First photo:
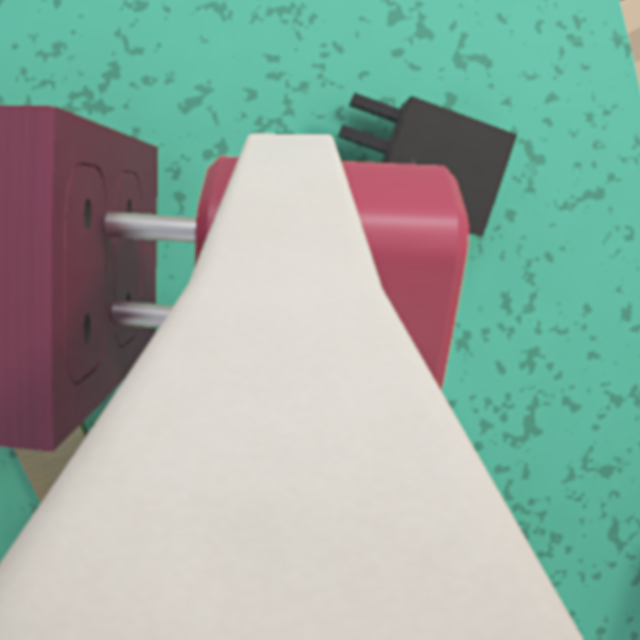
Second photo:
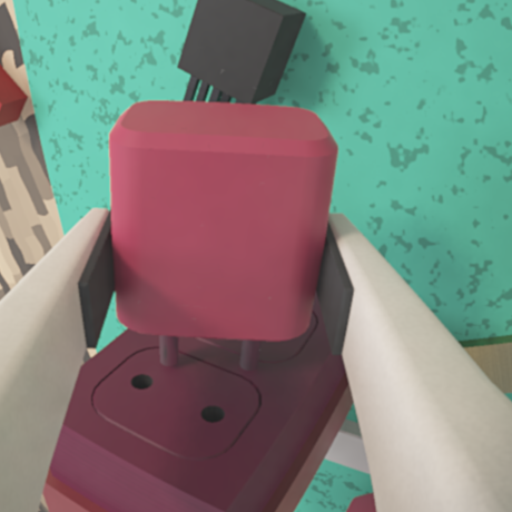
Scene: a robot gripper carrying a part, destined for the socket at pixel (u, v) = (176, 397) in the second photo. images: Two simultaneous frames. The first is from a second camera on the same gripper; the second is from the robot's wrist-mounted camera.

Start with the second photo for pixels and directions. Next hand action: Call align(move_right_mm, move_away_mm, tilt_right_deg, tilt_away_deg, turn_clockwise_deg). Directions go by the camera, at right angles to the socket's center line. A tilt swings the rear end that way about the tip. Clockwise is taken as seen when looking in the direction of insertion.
align(-7.6, -10.8, -2, 1, 29)
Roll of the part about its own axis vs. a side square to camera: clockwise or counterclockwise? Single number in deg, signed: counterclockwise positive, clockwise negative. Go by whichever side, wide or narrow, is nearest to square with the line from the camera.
1
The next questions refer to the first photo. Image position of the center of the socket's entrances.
[87, 271]
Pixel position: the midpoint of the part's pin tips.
[108, 269]
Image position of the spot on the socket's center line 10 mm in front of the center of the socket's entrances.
[147, 274]
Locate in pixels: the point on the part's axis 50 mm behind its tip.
[390, 285]
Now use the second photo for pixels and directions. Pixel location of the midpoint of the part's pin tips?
[208, 364]
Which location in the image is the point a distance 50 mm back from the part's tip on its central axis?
[221, 168]
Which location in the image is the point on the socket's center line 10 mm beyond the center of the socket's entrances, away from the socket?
[175, 365]
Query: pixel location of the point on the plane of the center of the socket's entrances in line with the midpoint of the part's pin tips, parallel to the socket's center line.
[208, 365]
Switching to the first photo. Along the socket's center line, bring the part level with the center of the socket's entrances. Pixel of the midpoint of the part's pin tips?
[105, 269]
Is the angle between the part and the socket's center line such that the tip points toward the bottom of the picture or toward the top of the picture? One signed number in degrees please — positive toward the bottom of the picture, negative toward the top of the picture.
-2
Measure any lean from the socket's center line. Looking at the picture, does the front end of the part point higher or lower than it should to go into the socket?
higher
